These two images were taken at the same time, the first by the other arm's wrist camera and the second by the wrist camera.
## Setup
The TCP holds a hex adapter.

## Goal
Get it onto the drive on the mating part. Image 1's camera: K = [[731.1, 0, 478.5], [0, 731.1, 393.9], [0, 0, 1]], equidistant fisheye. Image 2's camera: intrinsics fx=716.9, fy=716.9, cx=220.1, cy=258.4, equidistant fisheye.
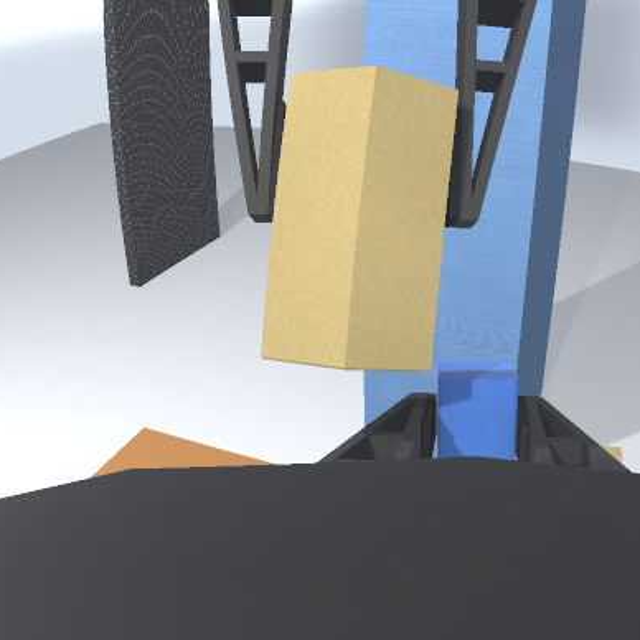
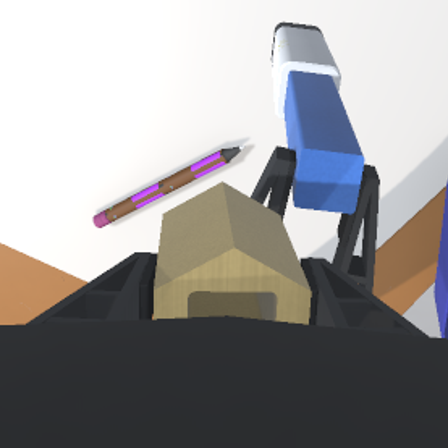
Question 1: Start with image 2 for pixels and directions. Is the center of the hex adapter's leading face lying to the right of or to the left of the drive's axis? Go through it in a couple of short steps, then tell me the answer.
Leading end at (220, 245), drive at (328, 181)
Gap along the axis ≈ 4.5 mm
Pushed straight on, it lands at (221, 235)
Its miss has a component of 108.8 px left
Scale that way ≈ 4.97 px/mm
Offset = 108.8 / 4.97 = 21.9 mm
Final answer: left

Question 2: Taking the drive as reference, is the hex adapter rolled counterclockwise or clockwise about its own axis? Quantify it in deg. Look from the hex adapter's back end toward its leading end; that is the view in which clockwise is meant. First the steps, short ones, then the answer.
Across its leading end, its midline runs from (162, 245) to (278, 246)
Matched to the drive, that would run from (163, 241) to (277, 250)
So it's rolled about 4° counterclockwise
Final answer: counterclockwise, 4°

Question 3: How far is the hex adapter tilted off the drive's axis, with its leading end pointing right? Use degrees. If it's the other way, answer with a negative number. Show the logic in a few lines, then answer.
Leading end at (220, 245)
30 mm back along its center line: (228, 307)
If it were straight, that would be at (210, 328)
The difference has a component of 18.9 px right
At about 6.16 px/mm, that's 18.9 / 6.16 = 3.1 mm
Its back end leans asin(3.1 / 30) = 6° that way, so its leading end points left
Final answer: -6

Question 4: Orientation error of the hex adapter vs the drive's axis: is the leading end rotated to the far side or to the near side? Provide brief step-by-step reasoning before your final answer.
If it were straight, the hex adapter would be seen about 27° from end-on
It's seen about 19° from end-on
Its back end leans 27 - 19 = 8° to the near side, so its leading end points to the far side
Final answer: far side

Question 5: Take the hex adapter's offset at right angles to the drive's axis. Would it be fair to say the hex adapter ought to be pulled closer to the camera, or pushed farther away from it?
pulled

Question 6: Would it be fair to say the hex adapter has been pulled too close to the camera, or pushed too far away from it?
pushed
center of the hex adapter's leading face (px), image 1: (346, 361)
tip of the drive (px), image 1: (476, 370)
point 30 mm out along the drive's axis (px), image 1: (481, 185)
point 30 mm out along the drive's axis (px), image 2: (344, 251)
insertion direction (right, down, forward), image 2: [0.05, -0.47, 0.88]
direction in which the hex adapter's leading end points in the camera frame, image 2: [-0.04, -0.34, 0.94]
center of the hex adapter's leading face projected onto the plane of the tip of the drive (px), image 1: (346, 392)
